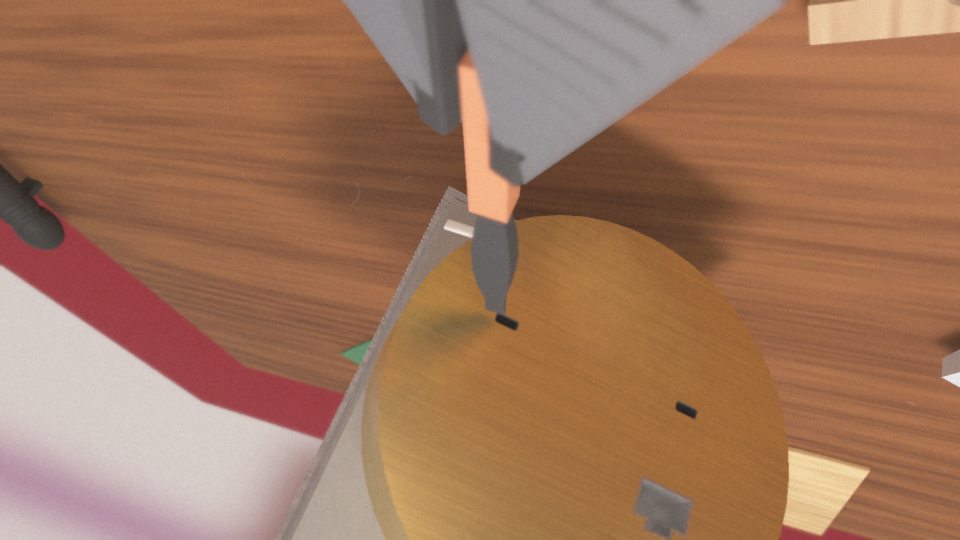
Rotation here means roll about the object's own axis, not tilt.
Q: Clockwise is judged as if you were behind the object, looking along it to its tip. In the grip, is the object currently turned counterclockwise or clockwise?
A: Counterclockwise
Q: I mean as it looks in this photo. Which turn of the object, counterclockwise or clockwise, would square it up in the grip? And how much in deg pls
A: Clockwise, 21°
